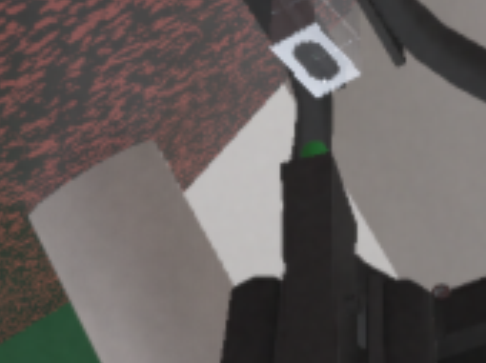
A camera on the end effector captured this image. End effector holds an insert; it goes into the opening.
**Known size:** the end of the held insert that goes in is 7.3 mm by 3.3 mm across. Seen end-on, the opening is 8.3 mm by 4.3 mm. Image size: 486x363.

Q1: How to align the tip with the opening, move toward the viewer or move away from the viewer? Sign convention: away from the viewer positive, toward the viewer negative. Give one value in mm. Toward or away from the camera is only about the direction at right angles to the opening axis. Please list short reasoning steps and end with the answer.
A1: Tip at (318, 159), opening at (316, 61)
Gap along the axis ≈ 17.4 mm
Pushed straight in, it lands at (318, 68)
Its miss has a component of 7.7 px away from the viewer
Scale that way ≈ 5.11 px/mm
Offset = 7.7 / 5.11 = 1.5 mm
=> -1.5

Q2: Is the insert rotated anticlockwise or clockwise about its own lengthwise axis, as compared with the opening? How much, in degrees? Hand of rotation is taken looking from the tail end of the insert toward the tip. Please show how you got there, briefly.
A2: Across its tip, its midline runs from (306, 162) to (330, 157)
Matched to the opening, that would run from (308, 165) to (328, 154)
So it's rolled about 20° clockwise
=> 20 degrees clockwise

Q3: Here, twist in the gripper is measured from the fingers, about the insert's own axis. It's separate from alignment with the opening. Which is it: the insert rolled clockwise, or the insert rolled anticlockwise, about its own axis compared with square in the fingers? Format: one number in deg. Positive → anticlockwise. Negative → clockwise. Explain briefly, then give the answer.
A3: Across its tip, its midline runs from (306, 162) to (330, 157)
Square in the fingers, that would run from (305, 160) to (330, 159)
So it's rolled about 15° anticlockwise
=> 15

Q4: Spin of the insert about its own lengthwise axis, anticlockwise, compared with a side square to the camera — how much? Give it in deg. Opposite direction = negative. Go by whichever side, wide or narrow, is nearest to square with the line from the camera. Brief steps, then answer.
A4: Across its tip, its midline runs from (306, 162) to (330, 157)
Square to the camera, that would run from (305, 160) to (330, 159)
So it's rolled about 14° anticlockwise
=> 14

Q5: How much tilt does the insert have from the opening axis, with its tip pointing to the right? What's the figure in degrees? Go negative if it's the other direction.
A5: -1
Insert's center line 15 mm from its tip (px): (320, 252)
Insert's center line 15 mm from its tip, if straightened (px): (318, 255)
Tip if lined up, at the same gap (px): (315, 151)
